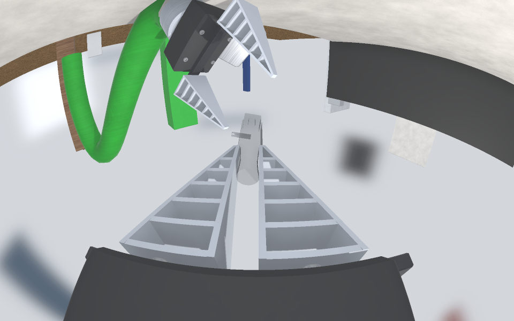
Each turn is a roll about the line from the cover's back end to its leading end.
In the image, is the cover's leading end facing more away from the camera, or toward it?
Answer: away

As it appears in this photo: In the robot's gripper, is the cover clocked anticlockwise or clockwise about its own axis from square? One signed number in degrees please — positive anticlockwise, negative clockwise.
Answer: -10
